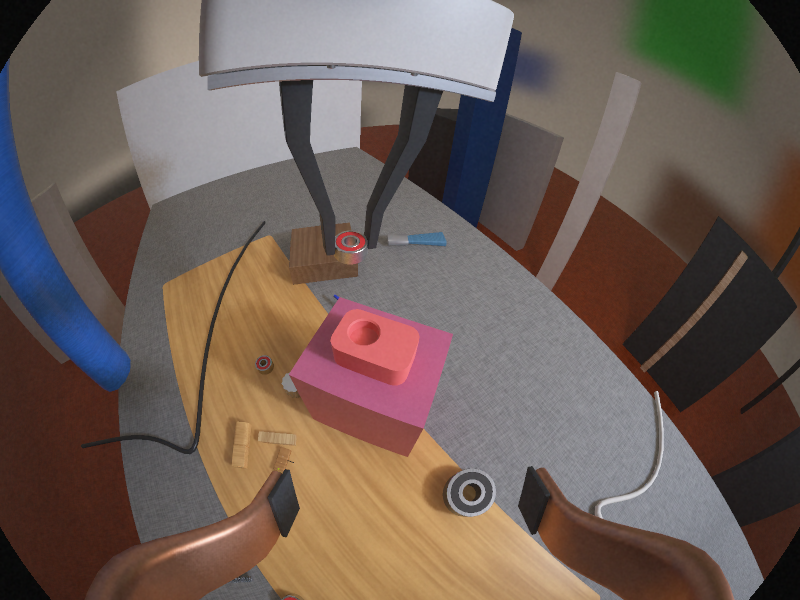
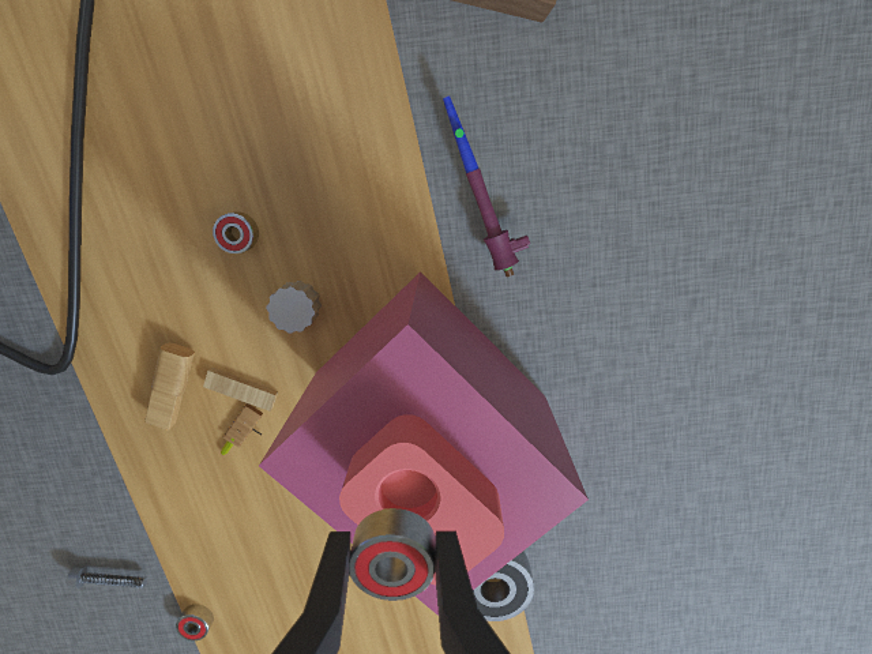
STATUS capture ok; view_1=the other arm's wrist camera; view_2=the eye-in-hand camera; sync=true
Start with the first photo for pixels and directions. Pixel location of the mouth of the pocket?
(363, 331)
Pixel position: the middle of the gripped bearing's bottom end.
(350, 252)
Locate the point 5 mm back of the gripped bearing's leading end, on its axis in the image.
(350, 245)
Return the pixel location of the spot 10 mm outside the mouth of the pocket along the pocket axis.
(363, 322)
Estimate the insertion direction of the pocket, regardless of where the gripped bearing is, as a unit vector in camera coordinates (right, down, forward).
[-0.08, 0.67, 0.73]
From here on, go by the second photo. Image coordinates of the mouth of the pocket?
(407, 498)
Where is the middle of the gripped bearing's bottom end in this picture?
(394, 541)
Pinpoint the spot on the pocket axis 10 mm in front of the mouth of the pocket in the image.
(405, 516)
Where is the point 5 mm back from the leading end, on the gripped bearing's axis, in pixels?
(392, 557)
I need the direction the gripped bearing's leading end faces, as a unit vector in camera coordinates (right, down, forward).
[0.00, -0.38, 0.92]
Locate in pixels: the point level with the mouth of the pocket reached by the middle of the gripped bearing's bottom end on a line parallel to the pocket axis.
(408, 440)
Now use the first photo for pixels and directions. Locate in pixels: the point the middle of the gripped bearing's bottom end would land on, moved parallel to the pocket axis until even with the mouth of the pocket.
(353, 308)
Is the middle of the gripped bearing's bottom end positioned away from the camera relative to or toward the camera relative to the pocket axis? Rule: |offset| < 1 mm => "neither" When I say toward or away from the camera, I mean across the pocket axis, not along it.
Away
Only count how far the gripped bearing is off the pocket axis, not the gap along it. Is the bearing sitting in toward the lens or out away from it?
out
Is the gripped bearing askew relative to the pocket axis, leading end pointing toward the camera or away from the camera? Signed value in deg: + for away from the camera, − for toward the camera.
+6
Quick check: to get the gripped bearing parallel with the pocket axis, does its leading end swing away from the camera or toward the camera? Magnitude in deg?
Toward, 6°
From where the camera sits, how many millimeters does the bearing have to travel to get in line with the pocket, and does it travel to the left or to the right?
6.1 mm, to the right
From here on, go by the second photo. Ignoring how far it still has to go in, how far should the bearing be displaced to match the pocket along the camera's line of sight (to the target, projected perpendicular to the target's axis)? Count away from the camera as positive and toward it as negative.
+21.1 mm
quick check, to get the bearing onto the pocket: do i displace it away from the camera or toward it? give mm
away from the camera, 21.1 mm
